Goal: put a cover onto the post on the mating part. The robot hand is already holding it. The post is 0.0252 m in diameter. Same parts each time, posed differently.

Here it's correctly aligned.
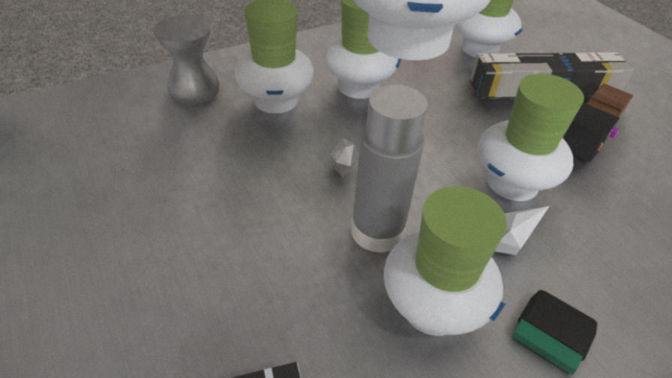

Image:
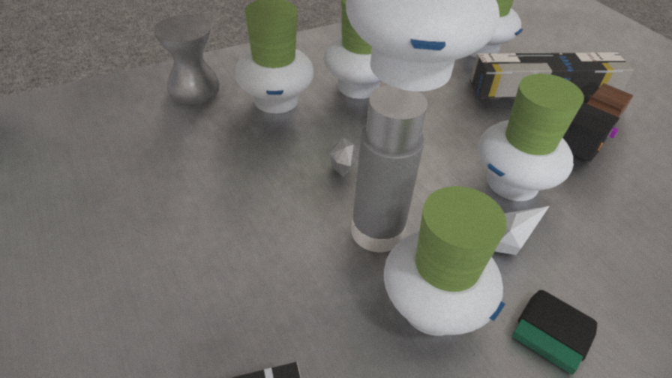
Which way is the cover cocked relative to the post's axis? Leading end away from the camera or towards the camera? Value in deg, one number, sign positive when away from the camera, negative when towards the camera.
0
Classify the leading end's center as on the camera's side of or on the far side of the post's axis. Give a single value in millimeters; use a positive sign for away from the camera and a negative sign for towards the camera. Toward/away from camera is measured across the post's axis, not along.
-6.3
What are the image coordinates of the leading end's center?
(410, 67)
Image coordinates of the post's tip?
(398, 101)
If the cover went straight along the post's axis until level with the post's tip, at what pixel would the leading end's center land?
(403, 110)
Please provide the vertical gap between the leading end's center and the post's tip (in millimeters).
20.8 mm

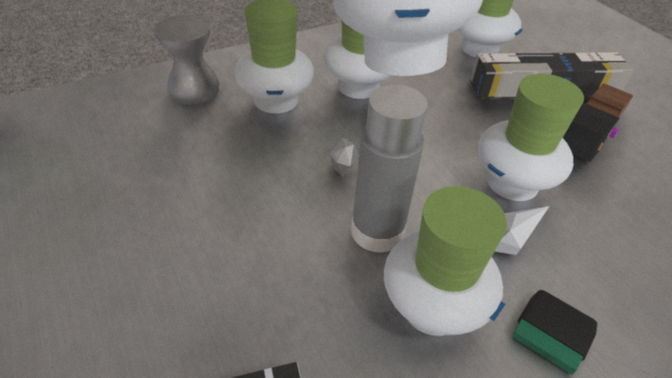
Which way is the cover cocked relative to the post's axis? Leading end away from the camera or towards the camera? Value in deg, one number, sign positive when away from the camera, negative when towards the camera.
-10
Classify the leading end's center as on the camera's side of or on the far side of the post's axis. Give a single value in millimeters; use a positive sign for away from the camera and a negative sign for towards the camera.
-3.3
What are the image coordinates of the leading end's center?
(404, 61)
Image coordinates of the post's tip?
(398, 101)
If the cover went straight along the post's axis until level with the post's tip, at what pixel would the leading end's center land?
(397, 105)
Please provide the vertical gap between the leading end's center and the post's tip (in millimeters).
21.6 mm

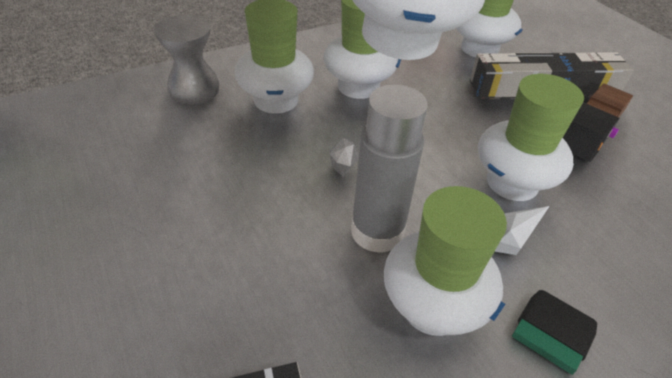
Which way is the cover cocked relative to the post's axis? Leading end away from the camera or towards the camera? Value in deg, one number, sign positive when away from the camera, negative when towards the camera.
+4
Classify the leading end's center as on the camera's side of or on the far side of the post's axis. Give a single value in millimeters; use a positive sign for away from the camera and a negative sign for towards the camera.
+11.2
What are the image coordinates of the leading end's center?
(399, 36)
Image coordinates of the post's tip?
(398, 101)
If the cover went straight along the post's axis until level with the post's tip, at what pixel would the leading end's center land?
(392, 85)
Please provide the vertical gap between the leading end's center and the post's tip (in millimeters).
24.0 mm
